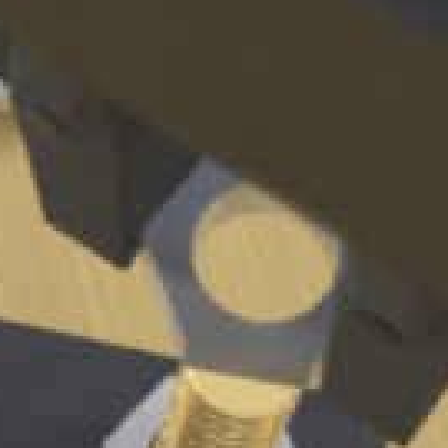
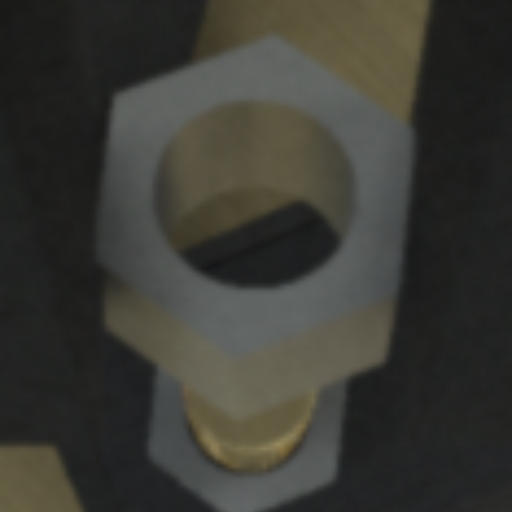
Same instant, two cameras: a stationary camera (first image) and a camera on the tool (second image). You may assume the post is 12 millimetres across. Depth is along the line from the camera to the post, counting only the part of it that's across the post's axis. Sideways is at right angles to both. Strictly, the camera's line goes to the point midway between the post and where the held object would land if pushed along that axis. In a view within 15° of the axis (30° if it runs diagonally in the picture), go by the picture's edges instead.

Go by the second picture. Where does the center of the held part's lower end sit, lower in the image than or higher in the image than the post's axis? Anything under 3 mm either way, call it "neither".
higher

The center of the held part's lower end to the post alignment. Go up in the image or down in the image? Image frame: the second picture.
down

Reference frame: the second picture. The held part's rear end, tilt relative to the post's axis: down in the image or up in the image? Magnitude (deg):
17° up

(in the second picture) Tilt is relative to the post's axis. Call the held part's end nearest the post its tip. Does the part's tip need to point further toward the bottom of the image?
No

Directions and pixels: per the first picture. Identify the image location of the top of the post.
[244, 365]

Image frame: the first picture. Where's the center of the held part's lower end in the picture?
[261, 279]

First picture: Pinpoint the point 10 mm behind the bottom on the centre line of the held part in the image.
[264, 252]

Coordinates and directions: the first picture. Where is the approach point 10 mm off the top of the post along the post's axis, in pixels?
[262, 318]

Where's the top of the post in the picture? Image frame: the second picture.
[250, 383]

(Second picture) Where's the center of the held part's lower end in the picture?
[255, 272]

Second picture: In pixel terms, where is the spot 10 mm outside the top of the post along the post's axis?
[251, 368]

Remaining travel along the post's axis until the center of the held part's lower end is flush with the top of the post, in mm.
25 mm

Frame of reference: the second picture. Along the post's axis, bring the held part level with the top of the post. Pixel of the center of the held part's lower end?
[251, 327]

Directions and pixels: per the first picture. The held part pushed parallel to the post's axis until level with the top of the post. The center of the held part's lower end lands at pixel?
[219, 398]
